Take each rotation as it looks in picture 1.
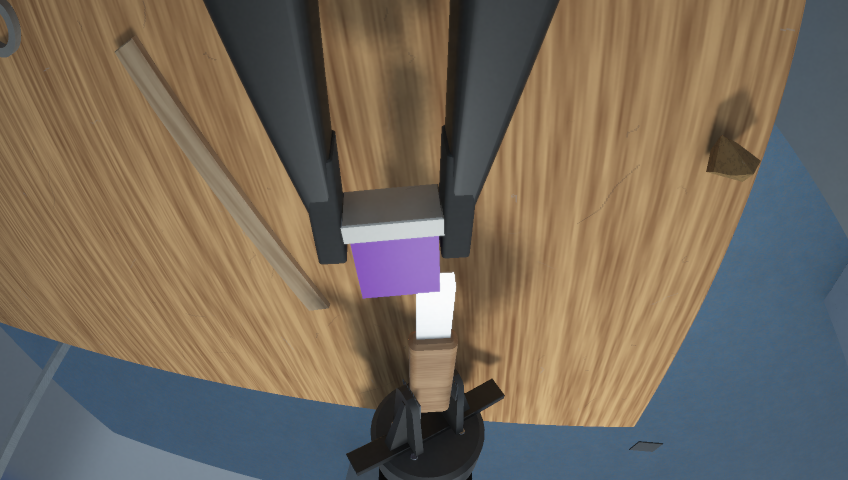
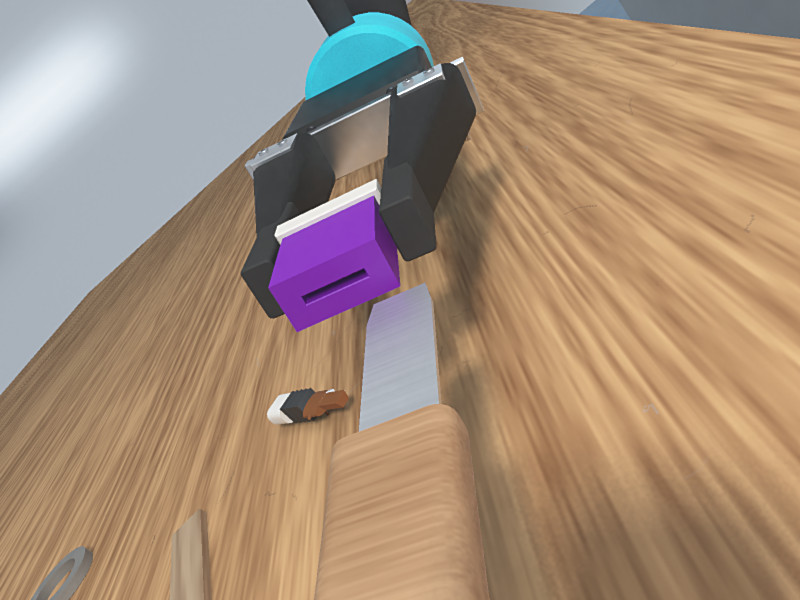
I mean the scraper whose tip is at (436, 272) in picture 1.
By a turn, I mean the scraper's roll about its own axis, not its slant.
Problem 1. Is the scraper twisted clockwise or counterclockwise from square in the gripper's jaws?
clockwise
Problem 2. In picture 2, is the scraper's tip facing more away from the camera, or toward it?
away
